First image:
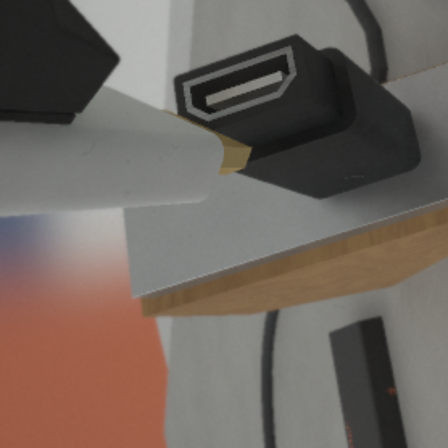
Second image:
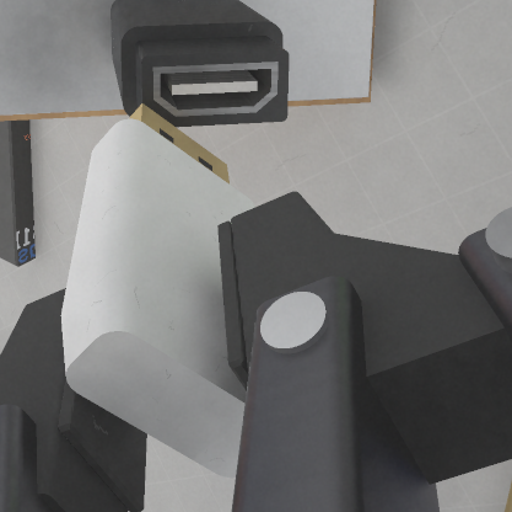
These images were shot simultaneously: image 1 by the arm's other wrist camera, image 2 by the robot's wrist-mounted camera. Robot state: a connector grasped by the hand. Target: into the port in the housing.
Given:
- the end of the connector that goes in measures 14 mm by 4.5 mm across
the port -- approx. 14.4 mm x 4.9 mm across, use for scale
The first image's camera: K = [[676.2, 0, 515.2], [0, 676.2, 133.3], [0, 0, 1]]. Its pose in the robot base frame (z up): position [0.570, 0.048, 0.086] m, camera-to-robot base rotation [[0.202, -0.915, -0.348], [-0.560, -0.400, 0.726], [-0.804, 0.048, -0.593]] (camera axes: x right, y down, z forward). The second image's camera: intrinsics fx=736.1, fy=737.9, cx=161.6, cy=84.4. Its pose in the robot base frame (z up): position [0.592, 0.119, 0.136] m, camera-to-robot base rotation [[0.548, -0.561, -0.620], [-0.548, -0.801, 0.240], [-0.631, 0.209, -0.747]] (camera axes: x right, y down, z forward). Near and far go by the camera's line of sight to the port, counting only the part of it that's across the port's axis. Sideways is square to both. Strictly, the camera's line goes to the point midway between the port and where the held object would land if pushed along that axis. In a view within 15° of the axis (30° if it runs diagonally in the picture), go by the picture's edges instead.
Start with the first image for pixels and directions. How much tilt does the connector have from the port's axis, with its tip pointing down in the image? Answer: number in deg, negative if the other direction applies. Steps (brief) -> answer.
Tip at [204, 144]
20 mm back along its center line: [68, 139]
If it were straight, that would be at [83, 100]
The difference has a component of 41.8 px down in the image
At about 10.08 px/mm, that's 41.8 / 10.08 = 4.1 mm
Its tail end leans asin(4.1 / 20) = 12° that way, so its tip points up in the image
So: -12
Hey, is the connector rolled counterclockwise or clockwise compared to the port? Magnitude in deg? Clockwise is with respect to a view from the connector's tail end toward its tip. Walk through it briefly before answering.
Across its tip, its midline runs from [198, 160] to [210, 128]
Matched to the port, that would run from [208, 161] to [200, 128]
So it's rolled about 39° clockwise
So: clockwise, 39°
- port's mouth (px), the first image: [240, 86]
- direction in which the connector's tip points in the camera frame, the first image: [0.25, 0.05, 0.97]
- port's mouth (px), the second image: [216, 89]
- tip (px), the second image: [174, 145]
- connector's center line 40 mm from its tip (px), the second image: [178, 392]
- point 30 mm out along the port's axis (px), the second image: [278, 176]
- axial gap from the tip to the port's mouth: 1.1 mm
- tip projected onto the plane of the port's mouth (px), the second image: [173, 142]
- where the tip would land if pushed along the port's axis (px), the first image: [209, 146]
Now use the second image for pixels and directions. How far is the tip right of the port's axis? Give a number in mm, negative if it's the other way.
-8.1
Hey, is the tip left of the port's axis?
yes
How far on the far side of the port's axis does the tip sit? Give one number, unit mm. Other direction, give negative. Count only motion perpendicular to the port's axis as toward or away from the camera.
3.6
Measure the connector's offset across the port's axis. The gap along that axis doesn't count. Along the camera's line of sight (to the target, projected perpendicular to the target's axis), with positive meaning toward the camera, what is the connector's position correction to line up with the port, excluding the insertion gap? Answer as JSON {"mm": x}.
{"mm": 3.6}
